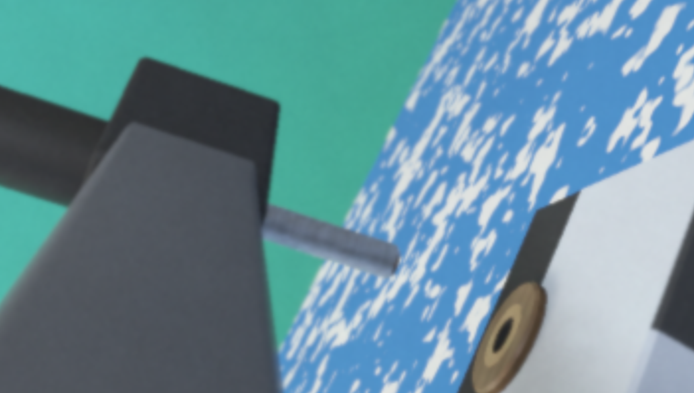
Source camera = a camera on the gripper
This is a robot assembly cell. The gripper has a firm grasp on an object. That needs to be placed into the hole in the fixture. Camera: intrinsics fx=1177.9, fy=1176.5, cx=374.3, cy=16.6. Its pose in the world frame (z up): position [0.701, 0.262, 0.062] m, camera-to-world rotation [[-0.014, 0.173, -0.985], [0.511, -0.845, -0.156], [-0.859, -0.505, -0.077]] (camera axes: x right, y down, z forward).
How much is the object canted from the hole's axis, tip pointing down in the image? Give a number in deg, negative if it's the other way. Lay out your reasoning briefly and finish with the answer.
Tip at (396, 263)
30 mm back along its center line: (142, 181)
If it were straight, that would be at (165, 131)
The difference has a component of 54.4 px down in the image
At about 9.19 px/mm, that's 54.4 / 9.19 = 5.9 mm
Its rear end leans asin(5.9 / 30) = 11° that way, so its tip points up in the image
=> -11
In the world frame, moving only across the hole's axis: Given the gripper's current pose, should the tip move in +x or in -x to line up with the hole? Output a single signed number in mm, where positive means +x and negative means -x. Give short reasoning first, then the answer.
Move down in the image ≈ 1.1 mm, along [0.33, -0.95, 0.00]
Move away from the camera ≈ -2.4 mm, along [-0.95, -0.33, 0.00]
x: 1.1 × 0.33 + -2.4 × -0.95 = 2.6 mm
=> 2.6
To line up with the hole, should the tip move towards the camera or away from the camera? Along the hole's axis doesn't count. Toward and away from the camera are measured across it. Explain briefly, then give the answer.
Tip at (396, 263), hole at (503, 335)
Gap along the axis ≈ 14.1 mm
Pushed straight in, it lands at (502, 323)
Its miss has a component of 6.3 px away from the camera
Scale that way ≈ 2.64 px/mm
Offset = 6.3 / 2.64 = 2.4 mm
=> towards
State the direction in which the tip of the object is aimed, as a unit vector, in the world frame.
[-0.09, 0.18, -0.98]
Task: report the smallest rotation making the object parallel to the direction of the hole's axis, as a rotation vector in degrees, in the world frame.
[-10, -5, 0]
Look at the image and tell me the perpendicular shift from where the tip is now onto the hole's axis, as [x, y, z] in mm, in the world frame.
[2.6, -0.2, 0.0]
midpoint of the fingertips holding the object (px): (179, 170)
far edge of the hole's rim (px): (498, 332)
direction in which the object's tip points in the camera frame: [0.93, 0.33, 0.13]
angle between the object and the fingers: 90°
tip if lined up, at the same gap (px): (395, 273)
